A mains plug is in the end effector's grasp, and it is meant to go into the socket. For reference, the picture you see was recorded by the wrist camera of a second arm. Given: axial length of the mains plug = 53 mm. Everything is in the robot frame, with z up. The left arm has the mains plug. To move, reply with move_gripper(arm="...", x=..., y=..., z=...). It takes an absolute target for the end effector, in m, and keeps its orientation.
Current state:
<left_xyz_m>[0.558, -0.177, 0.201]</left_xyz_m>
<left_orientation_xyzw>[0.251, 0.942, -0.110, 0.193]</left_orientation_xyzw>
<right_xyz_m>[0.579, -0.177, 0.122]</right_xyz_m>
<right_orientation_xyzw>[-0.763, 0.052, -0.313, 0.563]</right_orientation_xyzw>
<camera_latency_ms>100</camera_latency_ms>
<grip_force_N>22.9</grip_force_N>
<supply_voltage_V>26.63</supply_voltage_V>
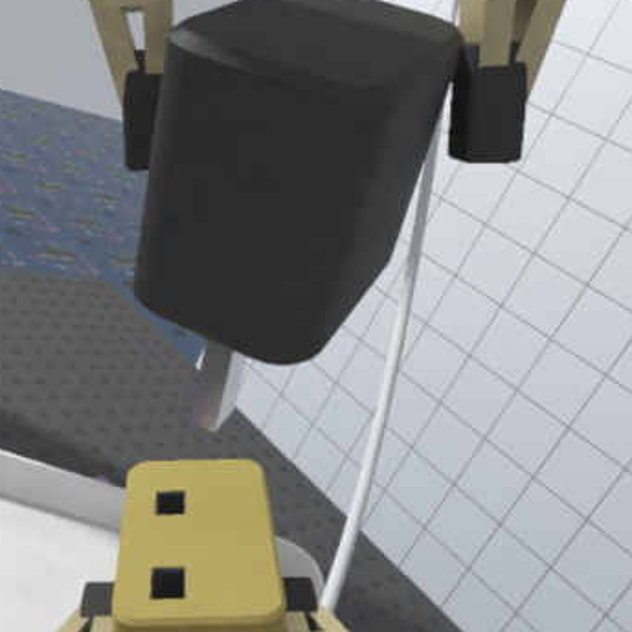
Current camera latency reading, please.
100 ms
